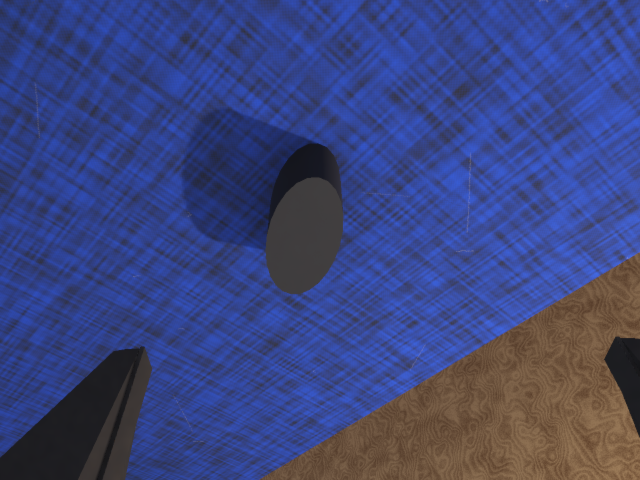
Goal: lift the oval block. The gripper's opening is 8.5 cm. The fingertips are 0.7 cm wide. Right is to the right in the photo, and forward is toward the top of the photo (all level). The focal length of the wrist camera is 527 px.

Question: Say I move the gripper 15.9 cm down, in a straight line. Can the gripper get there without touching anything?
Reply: Yes
